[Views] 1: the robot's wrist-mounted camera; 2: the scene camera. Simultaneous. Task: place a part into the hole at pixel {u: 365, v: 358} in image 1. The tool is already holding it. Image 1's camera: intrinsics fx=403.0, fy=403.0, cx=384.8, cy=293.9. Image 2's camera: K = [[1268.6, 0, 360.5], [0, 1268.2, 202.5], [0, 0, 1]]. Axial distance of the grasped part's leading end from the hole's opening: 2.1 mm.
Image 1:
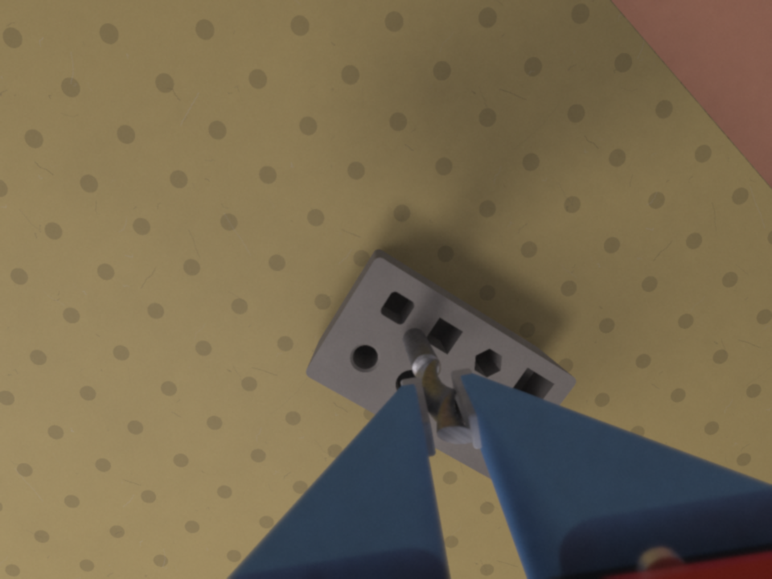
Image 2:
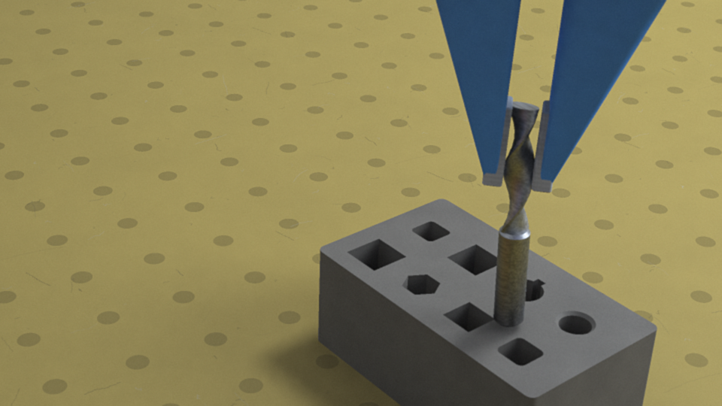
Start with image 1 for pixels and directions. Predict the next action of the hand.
Swing the part's tail end 2° left, pivoting on its leading end. Move the part 24.8 mm left and 7.8 mm away from the camera. Then push it straight in.
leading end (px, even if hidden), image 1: [413, 338]
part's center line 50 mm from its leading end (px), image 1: [431, 378]
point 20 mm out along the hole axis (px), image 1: [364, 373]
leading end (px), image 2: [508, 319]
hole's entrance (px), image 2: [575, 322]
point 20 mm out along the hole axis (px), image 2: [582, 278]
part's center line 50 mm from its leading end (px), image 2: [516, 205]
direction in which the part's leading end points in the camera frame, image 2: [0.00, 0.86, 0.51]
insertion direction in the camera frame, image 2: [-0.04, 0.86, 0.51]
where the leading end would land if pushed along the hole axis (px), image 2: [507, 324]
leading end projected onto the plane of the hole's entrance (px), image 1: [413, 337]
